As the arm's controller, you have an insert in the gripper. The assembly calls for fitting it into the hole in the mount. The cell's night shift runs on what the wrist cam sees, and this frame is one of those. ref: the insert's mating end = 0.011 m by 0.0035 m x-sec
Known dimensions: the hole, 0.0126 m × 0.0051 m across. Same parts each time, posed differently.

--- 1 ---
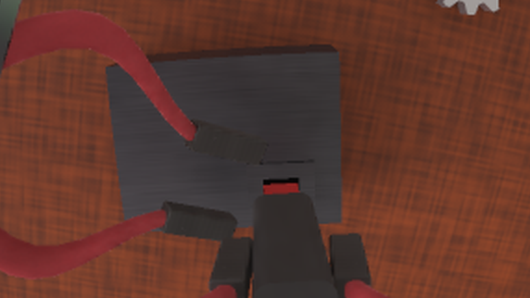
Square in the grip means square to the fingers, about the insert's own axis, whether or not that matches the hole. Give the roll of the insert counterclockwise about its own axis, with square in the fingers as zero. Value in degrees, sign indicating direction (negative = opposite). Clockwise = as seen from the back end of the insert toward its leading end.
0
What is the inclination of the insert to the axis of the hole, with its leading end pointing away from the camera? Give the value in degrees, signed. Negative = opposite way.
0
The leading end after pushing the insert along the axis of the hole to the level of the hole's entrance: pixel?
[280, 178]

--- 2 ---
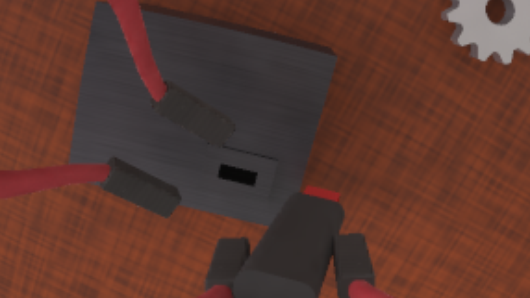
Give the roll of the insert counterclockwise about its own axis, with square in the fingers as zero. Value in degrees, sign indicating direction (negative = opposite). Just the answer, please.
-13
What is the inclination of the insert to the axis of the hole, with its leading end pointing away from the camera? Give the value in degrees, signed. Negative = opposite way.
+2
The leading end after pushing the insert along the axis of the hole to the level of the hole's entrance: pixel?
[322, 192]

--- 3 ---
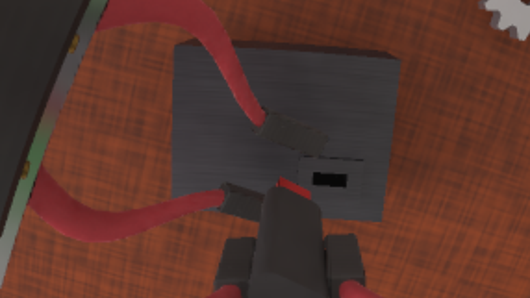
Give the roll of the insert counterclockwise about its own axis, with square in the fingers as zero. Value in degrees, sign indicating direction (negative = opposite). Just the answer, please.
-30
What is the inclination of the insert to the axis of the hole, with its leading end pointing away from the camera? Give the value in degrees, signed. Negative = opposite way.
0
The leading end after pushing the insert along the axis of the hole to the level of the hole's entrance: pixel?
[293, 170]

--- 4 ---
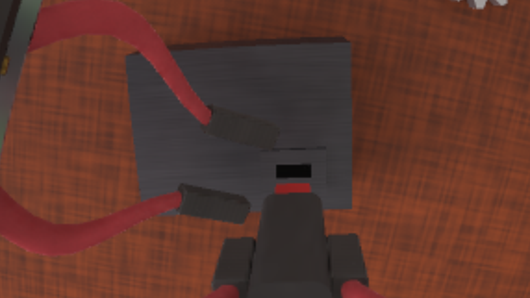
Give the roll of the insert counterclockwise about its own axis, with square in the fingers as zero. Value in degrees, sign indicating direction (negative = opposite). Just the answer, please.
0
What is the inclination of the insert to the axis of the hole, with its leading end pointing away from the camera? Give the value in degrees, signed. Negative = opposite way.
0
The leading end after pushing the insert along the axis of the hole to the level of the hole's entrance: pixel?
[293, 171]

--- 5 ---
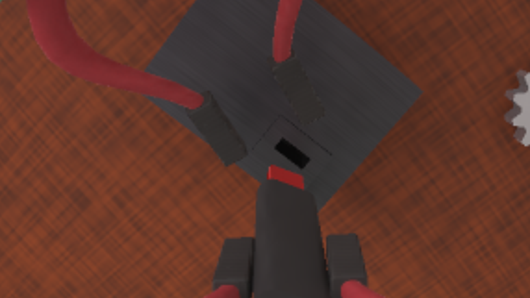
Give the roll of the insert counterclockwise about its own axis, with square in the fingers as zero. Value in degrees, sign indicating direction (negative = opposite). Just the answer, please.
-25
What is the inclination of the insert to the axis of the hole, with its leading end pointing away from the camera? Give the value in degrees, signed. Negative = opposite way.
-6
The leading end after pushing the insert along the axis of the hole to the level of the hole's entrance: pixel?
[285, 163]

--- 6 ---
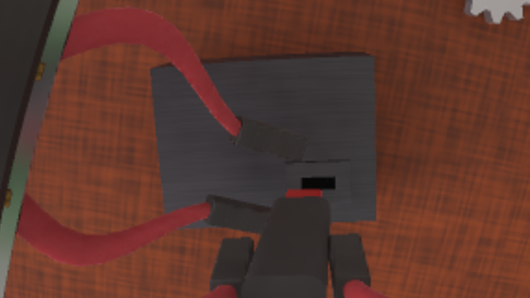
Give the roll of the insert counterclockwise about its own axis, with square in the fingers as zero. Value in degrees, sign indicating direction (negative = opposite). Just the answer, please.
0
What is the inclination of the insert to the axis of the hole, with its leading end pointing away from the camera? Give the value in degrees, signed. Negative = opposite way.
+1
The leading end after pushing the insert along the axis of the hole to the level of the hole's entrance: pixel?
[304, 178]

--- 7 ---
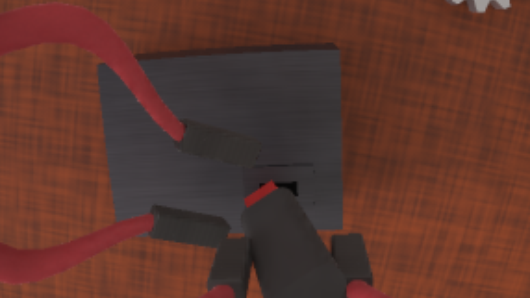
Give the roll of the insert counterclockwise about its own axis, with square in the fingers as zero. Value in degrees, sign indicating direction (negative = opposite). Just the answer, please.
+30
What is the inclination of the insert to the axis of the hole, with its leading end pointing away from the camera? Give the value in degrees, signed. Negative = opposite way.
+3
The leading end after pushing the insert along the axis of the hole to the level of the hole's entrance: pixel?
[261, 190]
